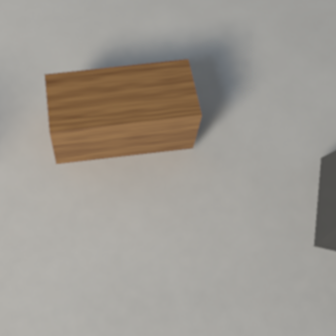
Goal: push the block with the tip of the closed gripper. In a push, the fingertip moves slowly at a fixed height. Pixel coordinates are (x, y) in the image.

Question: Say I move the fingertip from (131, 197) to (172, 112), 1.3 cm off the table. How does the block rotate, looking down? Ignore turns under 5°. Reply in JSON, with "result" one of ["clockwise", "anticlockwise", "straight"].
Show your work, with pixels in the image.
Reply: In the image, it goes mostly up.
The center of mass is at (121, 112). Projected to the push's height, it's at (121, 118).
The push's line passes right of the center of mass.
Pushing up, right of the center of mass, turns it counterclockwise.
Answer: {"result": "anticlockwise"}
